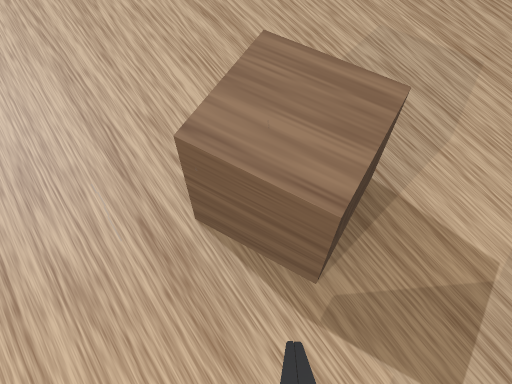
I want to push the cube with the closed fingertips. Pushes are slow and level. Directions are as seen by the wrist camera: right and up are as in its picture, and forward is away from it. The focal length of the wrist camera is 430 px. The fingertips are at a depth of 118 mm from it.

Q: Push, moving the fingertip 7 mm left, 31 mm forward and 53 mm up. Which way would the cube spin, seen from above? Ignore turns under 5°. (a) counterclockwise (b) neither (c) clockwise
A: c
